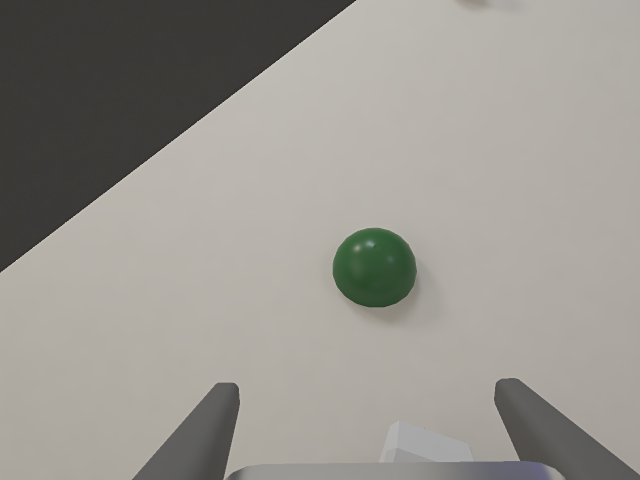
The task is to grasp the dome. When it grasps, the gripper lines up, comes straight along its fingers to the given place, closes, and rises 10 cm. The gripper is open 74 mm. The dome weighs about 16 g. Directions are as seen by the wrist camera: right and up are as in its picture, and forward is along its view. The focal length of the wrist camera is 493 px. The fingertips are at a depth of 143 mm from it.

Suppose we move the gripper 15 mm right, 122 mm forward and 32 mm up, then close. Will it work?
Yes.
